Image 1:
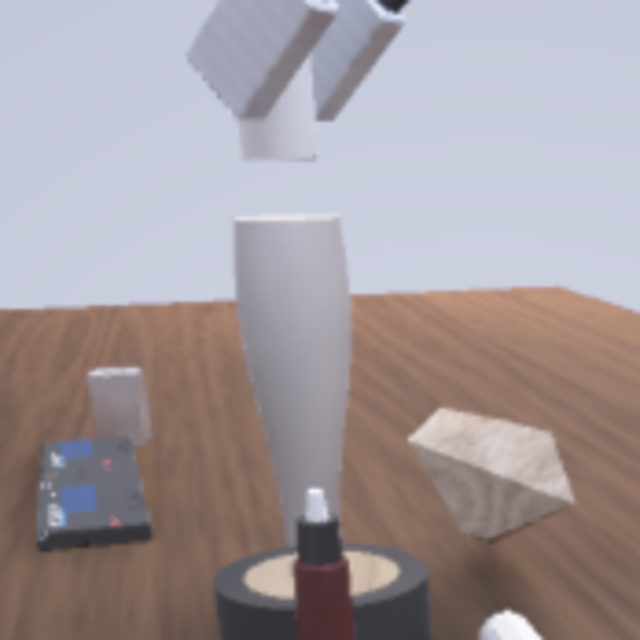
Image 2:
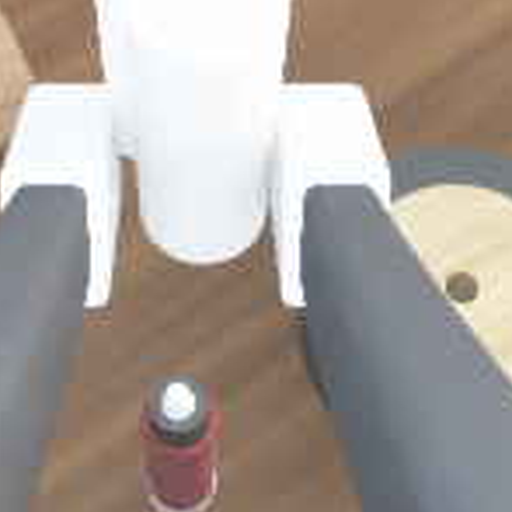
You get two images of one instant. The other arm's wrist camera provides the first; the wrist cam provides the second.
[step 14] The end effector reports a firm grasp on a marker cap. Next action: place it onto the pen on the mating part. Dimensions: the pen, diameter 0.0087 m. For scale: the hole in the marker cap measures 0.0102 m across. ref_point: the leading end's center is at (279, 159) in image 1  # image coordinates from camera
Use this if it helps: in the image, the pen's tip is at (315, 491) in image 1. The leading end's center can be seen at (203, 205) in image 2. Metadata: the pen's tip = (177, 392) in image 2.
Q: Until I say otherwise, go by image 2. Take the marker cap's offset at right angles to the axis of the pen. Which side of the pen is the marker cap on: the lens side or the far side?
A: the far side
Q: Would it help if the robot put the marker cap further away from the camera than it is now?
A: No
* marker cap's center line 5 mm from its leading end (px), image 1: (276, 125)
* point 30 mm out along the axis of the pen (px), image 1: (300, 316)
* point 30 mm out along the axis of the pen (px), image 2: (175, 317)
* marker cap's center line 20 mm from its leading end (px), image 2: (204, 114)
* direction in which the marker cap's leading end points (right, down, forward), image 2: [0.00, 0.43, 0.90]
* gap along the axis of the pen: 54.1 mm
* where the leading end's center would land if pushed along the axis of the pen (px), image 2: (201, 367)
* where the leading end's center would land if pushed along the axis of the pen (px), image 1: (306, 485)
